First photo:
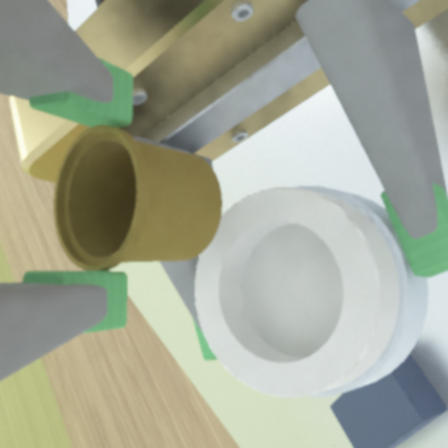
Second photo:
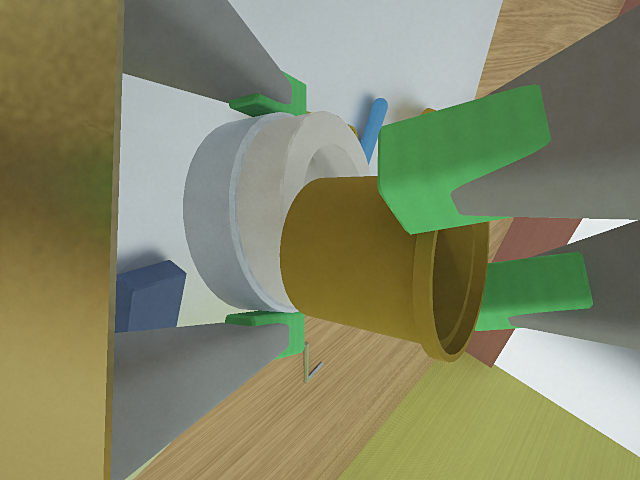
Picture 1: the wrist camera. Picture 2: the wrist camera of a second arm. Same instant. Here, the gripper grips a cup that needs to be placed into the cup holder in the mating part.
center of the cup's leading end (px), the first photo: [182, 207]
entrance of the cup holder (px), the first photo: [276, 290]
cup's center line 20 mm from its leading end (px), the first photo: [106, 199]
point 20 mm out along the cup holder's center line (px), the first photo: [218, 293]
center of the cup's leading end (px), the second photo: [323, 247]
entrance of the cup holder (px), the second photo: [337, 210]
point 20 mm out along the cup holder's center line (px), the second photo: [427, 204]
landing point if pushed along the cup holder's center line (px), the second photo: [276, 248]
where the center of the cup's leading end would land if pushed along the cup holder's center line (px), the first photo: [208, 210]
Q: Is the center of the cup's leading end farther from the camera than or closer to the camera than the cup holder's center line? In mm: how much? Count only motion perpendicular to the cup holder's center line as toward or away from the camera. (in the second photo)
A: closer, 23 mm
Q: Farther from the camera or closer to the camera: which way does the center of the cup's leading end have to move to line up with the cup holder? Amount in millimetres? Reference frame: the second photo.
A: farther, 23 mm
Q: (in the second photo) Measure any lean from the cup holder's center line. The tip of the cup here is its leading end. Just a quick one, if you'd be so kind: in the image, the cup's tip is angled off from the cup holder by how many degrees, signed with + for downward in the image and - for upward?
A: -6°
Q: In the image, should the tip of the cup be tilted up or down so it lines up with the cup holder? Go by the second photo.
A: down
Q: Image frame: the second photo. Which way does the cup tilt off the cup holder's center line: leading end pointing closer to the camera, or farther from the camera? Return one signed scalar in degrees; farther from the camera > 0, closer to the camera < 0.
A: 3
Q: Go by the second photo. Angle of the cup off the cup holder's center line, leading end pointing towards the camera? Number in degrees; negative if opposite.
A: -3
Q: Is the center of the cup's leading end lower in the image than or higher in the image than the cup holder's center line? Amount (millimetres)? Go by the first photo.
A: higher, 16 mm
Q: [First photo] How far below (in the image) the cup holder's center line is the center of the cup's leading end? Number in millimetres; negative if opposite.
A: -16
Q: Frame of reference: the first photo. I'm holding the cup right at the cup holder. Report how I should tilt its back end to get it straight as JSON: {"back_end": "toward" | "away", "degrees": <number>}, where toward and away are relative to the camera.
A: {"back_end": "toward", "degrees": 7}
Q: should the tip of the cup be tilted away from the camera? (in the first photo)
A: yes
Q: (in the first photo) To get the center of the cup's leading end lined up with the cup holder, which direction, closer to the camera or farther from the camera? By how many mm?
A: closer, 18 mm
